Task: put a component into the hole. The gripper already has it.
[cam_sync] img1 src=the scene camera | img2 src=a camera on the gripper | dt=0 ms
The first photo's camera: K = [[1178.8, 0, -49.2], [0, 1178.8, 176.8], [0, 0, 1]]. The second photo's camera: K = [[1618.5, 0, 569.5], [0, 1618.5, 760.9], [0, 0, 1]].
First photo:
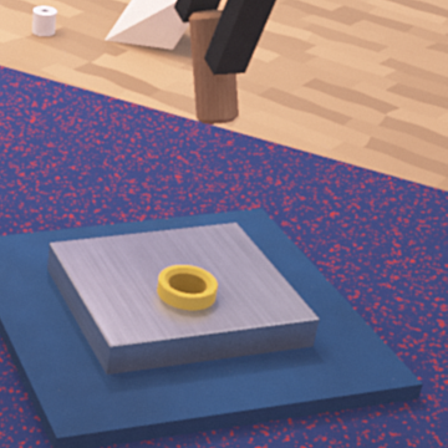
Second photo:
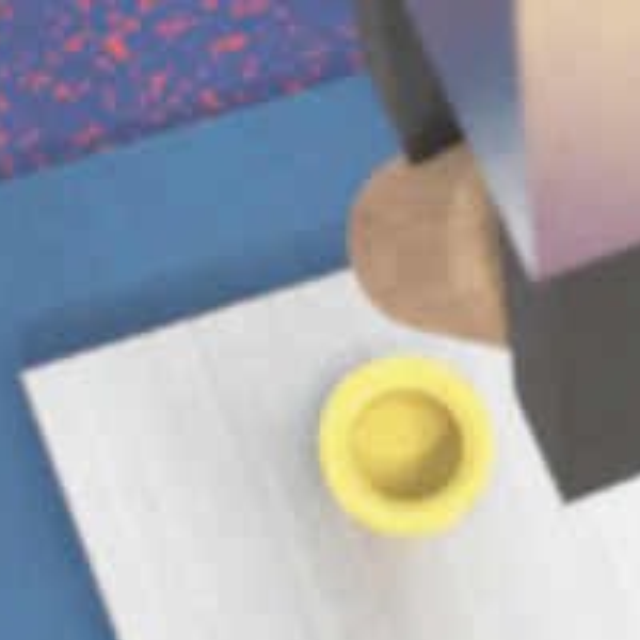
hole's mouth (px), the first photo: [188, 280]
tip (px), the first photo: [217, 121]
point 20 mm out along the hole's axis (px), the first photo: [194, 242]
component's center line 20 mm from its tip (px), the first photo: [214, 73]
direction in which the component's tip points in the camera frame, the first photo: [0.11, 0.98, 0.19]
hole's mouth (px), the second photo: [407, 442]
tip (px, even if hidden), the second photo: [429, 243]
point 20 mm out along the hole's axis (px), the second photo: [413, 412]
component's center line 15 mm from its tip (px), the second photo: [466, 242]
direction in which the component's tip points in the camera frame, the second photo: [-0.31, -0.29, 0.91]
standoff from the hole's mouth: 81.6 mm
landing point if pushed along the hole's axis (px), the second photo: [399, 421]
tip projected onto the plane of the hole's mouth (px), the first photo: [191, 284]

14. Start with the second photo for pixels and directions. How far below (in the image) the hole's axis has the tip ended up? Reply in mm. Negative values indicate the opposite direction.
-3.1

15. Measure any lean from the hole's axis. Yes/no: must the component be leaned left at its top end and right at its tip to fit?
yes

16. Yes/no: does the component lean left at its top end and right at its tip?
no

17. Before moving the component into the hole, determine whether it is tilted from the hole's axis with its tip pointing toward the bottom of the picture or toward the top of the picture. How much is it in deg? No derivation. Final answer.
17° up

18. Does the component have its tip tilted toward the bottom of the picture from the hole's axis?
no

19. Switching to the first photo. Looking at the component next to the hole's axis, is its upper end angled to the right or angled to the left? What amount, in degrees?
13° left
